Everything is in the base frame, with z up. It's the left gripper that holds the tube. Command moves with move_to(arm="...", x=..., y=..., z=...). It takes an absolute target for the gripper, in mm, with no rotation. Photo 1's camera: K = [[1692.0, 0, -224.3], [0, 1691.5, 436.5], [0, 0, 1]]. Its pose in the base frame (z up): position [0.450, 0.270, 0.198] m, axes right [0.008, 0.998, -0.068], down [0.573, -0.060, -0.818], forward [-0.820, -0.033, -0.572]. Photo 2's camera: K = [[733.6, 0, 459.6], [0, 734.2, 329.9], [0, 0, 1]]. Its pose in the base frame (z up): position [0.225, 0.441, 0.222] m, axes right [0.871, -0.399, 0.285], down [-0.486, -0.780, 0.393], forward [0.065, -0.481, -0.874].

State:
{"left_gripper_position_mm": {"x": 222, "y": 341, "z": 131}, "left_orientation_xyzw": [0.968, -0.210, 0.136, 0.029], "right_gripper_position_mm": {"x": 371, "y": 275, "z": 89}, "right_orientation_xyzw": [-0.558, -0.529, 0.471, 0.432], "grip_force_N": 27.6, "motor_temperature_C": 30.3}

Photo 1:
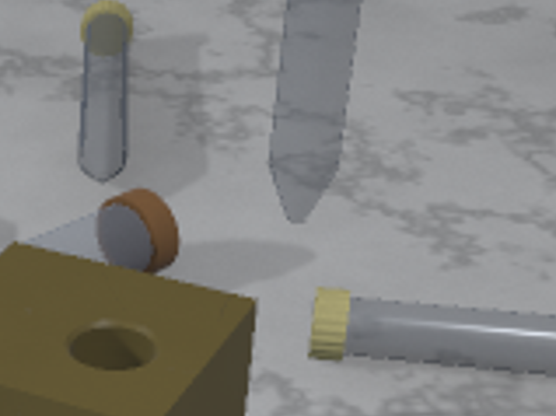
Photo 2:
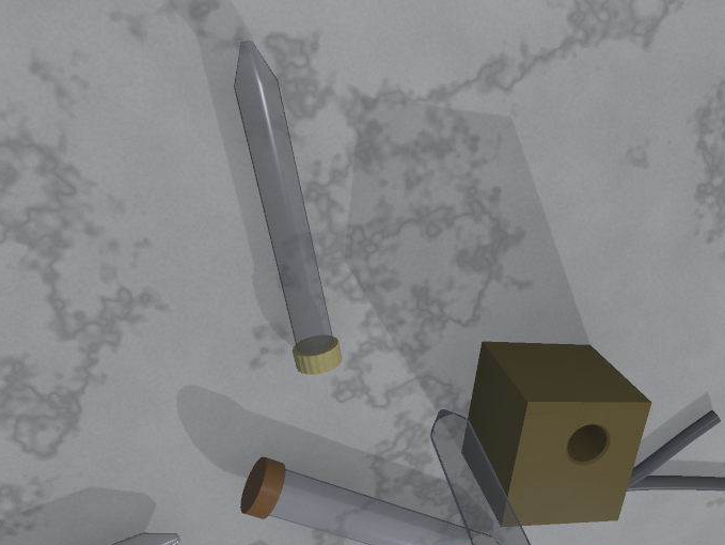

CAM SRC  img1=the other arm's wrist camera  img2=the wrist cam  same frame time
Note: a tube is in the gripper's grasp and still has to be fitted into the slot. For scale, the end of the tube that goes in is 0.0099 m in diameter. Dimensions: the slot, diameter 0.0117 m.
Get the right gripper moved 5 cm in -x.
move_to(arm="right", x=321, y=275, z=89)
